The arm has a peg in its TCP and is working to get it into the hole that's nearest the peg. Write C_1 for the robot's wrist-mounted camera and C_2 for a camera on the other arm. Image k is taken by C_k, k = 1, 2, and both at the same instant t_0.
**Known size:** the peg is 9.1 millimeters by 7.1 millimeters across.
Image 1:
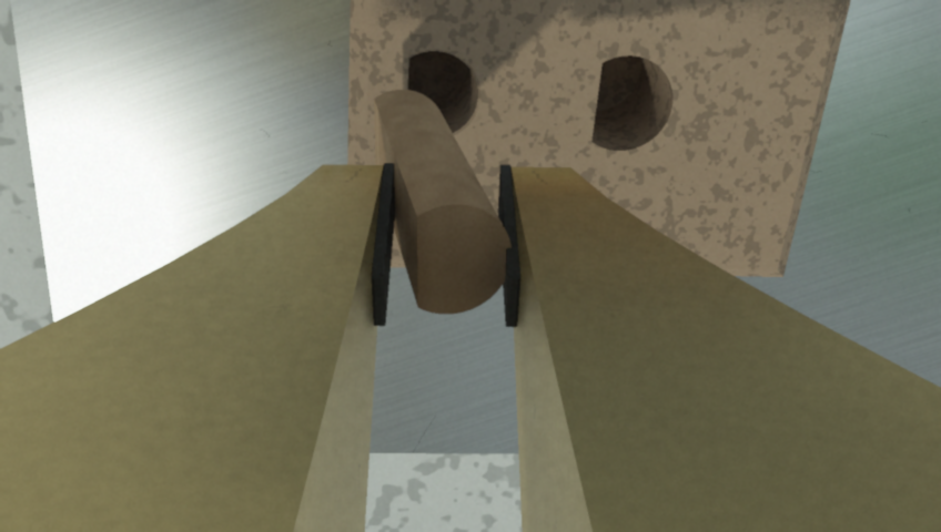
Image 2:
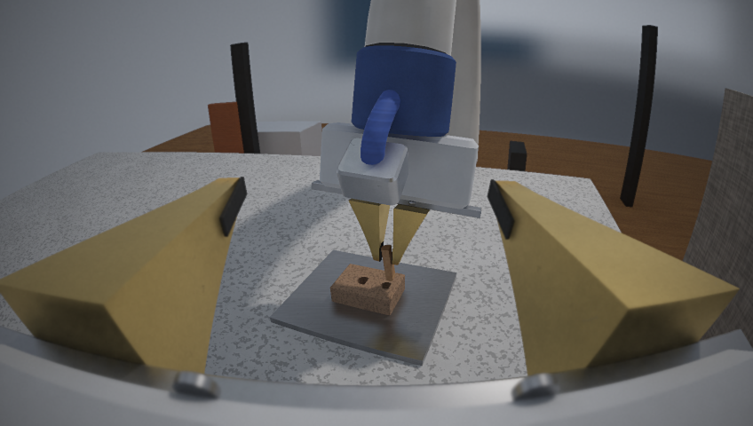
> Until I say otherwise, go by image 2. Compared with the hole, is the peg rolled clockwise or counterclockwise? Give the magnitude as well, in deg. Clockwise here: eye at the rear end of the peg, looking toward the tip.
counterclockwise, 3 deg
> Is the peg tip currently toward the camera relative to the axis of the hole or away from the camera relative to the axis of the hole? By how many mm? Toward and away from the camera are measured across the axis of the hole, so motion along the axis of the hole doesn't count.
away, 0.5 mm
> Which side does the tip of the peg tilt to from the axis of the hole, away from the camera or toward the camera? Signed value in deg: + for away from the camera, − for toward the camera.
-2
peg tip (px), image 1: (400, 133)
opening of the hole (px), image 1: (433, 95)
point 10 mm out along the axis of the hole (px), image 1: (439, 126)
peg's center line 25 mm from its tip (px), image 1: (443, 239)
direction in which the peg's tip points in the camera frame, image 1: [-0.20, -0.44, 0.88]
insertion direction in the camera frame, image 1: [-0.09, -0.45, 0.89]
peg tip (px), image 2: (391, 278)
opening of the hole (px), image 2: (386, 285)
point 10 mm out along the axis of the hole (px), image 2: (386, 275)
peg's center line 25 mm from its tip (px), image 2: (387, 251)
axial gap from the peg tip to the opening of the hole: 7.1 mm
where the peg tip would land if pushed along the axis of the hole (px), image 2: (391, 284)
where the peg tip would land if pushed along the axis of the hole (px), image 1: (399, 111)
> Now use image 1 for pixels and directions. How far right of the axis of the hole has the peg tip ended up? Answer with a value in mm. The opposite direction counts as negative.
-3.8
